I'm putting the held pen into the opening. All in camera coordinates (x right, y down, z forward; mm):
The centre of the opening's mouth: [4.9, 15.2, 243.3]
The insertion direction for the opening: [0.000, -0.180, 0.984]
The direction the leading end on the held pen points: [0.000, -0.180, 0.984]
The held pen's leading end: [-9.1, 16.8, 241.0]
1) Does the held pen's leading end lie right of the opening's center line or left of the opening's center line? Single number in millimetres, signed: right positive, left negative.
-14.0

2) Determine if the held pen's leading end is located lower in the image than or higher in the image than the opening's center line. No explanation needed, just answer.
lower

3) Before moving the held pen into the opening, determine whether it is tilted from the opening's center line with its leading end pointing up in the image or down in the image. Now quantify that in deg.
0°
